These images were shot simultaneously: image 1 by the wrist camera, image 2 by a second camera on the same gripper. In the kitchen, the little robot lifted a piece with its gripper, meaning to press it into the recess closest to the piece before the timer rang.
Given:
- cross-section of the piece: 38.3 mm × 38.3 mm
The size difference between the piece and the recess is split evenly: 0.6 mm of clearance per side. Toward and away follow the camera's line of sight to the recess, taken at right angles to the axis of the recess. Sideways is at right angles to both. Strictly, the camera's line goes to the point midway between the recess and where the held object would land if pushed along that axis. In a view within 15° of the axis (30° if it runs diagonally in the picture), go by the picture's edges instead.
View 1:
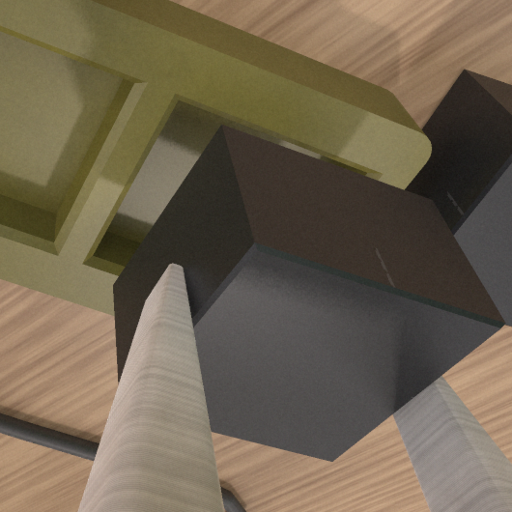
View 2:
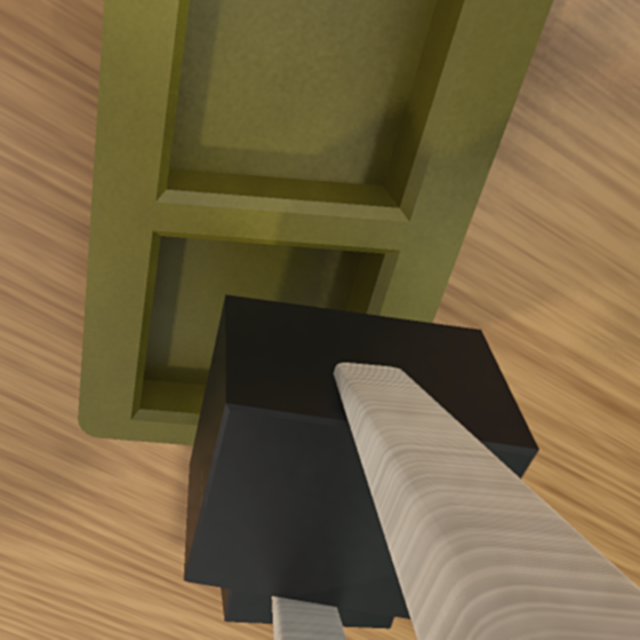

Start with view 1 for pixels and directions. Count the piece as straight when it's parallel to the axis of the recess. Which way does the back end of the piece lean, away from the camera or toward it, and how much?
Away from the camera, 6 degrees.

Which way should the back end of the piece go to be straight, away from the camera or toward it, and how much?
Toward the camera, 6 degrees.

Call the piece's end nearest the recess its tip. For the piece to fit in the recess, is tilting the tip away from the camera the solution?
Yes

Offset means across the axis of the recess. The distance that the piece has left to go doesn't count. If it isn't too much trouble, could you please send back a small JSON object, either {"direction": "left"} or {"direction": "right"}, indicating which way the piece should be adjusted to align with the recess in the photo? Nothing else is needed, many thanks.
{"direction": "left"}

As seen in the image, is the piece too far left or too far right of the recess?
Too far right

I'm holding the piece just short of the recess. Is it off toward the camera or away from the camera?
It's off toward the camera.
